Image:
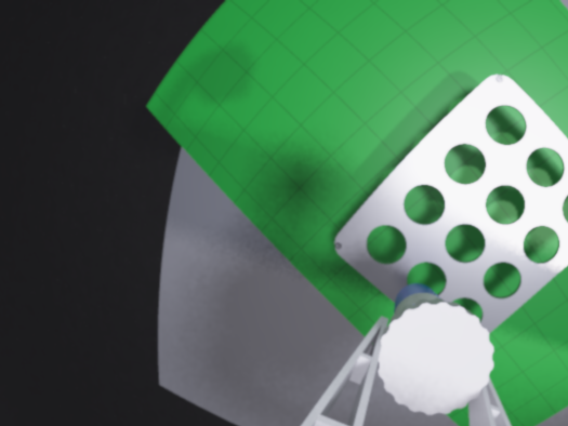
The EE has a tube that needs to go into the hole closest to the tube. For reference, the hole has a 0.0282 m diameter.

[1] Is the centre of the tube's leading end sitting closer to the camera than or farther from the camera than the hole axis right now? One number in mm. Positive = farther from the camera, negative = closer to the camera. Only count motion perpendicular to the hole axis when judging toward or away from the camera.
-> 7
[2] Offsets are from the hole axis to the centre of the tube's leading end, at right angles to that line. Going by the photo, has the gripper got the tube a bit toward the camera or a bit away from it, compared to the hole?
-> A bit away from the camera, 7 mm.
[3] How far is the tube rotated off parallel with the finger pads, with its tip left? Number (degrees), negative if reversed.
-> -1.8
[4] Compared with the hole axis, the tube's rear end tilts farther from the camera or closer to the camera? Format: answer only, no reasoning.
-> closer
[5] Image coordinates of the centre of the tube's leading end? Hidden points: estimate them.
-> [416, 304]
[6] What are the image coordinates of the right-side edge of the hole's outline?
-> [446, 282]
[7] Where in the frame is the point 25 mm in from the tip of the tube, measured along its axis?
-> [418, 310]
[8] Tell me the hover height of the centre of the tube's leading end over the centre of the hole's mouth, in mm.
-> 28
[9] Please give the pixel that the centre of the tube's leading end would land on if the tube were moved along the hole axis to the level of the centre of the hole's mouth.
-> [418, 288]
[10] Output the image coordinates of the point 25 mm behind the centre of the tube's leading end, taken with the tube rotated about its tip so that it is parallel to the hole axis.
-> [414, 322]
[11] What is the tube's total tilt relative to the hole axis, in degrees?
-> 16.9
